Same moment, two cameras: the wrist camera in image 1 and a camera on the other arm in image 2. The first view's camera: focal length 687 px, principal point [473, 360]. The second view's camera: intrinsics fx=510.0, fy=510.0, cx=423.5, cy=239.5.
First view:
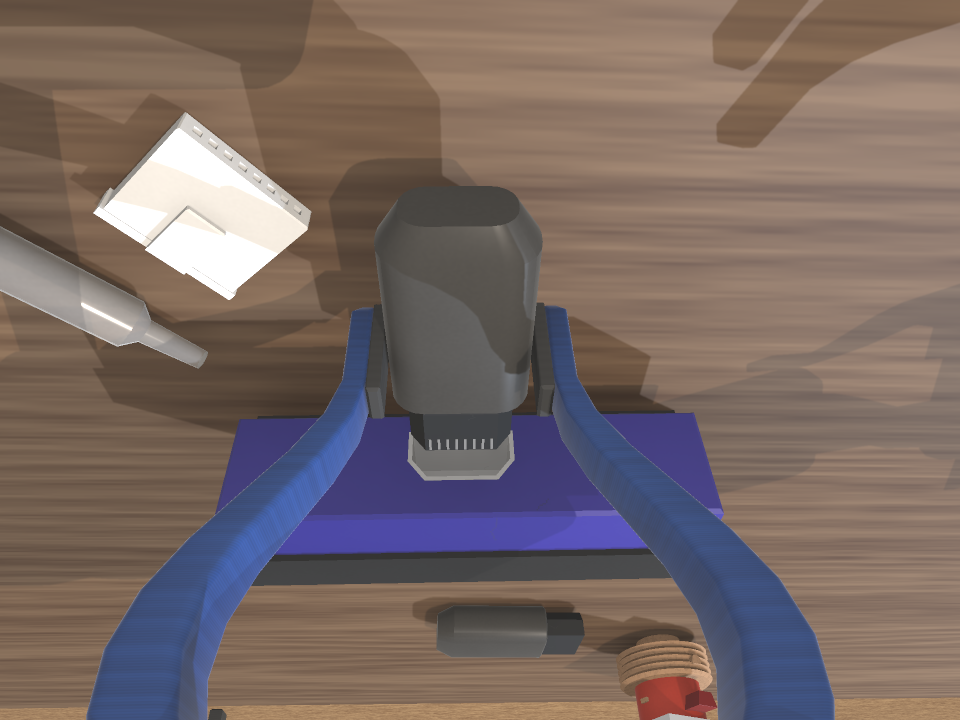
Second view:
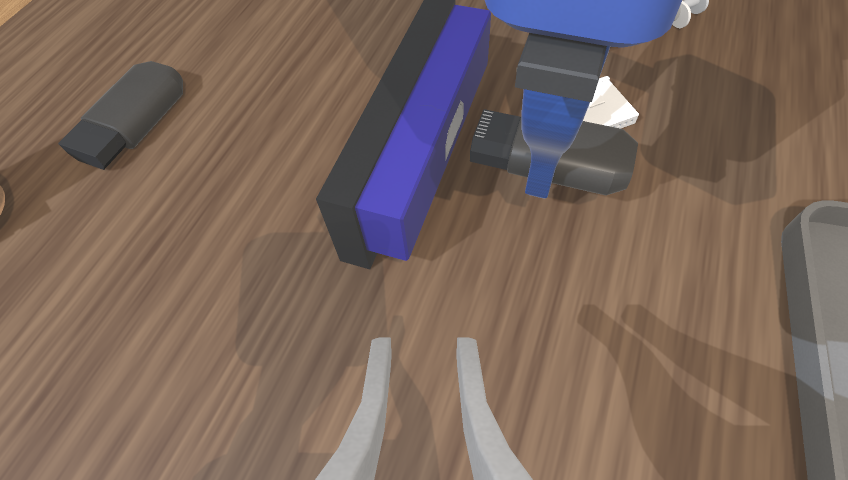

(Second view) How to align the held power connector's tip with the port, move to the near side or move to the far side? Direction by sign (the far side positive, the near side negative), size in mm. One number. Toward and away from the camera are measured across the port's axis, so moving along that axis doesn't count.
0
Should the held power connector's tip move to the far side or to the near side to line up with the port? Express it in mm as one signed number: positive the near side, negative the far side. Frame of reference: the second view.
0
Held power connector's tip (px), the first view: [460, 430]
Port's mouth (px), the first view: [461, 454]
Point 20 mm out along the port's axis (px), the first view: [460, 397]
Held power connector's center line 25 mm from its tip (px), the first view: [459, 349]
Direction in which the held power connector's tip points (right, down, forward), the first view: [-0.01, 0.67, 0.74]
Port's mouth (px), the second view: [454, 127]
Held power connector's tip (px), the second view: [477, 132]
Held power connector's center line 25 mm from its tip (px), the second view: [543, 146]
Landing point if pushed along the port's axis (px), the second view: [454, 127]
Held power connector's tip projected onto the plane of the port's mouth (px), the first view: [461, 454]
